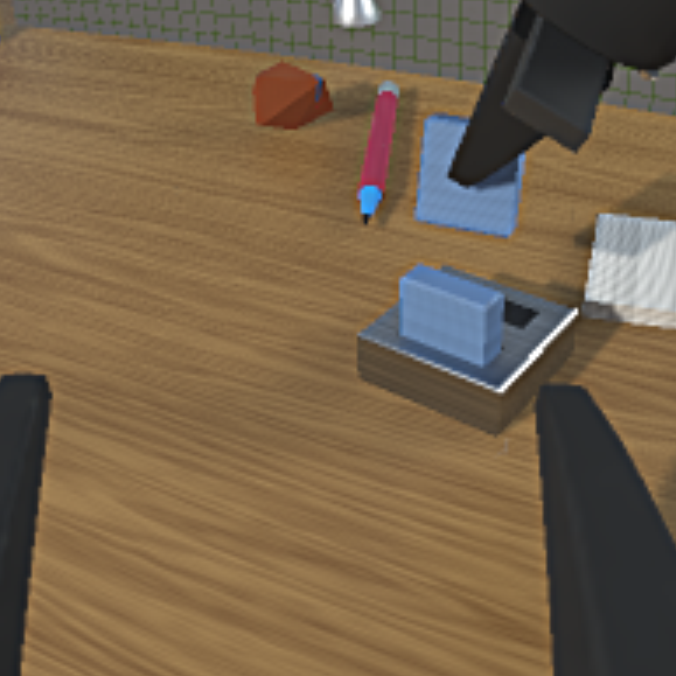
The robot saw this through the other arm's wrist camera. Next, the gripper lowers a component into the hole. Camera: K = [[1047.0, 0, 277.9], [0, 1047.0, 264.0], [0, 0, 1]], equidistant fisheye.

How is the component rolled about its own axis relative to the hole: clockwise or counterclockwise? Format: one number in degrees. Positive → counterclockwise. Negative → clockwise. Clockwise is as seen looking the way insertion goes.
17
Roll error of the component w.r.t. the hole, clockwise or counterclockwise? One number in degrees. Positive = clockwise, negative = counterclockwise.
-17
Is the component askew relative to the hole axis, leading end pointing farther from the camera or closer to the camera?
Closer
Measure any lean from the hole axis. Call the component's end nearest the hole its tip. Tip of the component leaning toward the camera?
Yes
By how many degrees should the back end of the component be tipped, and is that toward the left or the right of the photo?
5°, toward the left.
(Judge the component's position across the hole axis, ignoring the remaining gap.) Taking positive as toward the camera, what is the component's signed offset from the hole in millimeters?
-3.0 mm
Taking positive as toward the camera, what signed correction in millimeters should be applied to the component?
+3.0 mm
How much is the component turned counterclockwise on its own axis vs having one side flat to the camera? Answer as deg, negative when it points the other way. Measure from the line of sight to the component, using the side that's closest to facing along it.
-12
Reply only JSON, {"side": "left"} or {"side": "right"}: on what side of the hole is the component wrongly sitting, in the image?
{"side": "left"}
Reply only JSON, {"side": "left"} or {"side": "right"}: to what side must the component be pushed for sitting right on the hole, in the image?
{"side": "right"}
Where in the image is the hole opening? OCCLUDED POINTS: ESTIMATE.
(488, 305)
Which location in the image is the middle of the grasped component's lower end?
(465, 226)
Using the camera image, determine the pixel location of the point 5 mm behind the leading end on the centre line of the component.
(467, 206)
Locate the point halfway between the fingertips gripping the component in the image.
(467, 156)
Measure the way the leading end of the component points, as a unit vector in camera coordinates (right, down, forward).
[-0.06, 0.94, 0.33]
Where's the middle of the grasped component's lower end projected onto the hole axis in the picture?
(491, 233)
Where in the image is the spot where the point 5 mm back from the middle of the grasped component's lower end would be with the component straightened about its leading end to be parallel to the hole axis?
(465, 208)
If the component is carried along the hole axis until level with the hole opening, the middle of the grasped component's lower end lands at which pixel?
(463, 297)
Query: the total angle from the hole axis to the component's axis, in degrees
15°
